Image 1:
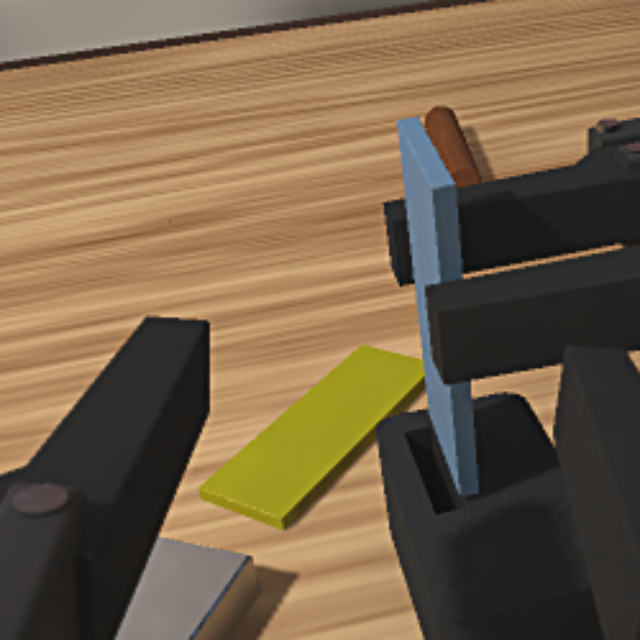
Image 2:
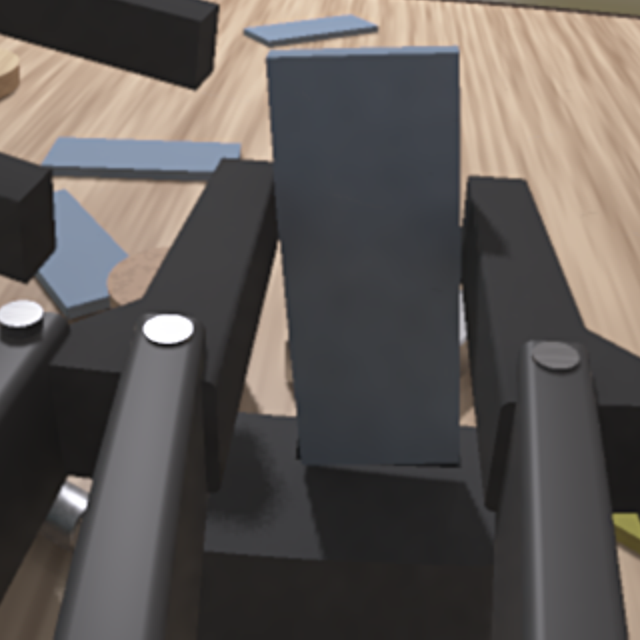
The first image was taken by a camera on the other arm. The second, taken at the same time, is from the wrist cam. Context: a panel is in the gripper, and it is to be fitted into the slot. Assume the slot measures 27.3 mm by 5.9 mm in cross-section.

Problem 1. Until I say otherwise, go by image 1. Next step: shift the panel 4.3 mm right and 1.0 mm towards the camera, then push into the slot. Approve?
Not yet. That move goes the wrong way. Tilt the panel's rear end 5.9° away from the camera, pivoting on its leading end. Move the panel 4.3 mm left and 1.0 mm towards the camera. Then guide it straight in.
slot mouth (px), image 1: (433, 468)
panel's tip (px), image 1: (452, 452)
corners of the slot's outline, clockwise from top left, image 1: (403, 432), (430, 426), (465, 507), (435, 514)
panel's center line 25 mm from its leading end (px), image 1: (443, 354)
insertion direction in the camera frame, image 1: [0.08, 0.85, 0.52]
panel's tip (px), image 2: (380, 457)
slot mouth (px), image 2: (378, 453)
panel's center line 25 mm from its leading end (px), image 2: (374, 327)
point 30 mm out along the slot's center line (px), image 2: (391, 300)
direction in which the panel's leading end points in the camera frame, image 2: [0.02, 0.93, 0.38]
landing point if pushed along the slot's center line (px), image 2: (379, 470)
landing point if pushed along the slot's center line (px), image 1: (453, 462)
